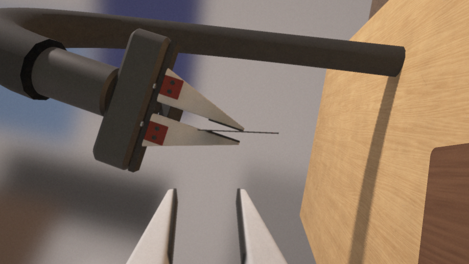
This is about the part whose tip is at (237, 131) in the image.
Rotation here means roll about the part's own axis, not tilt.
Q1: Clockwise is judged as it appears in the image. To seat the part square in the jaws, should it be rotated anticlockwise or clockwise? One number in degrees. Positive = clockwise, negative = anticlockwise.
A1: 16

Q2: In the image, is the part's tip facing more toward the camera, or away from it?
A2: toward

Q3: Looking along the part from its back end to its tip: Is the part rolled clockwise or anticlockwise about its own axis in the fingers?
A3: clockwise
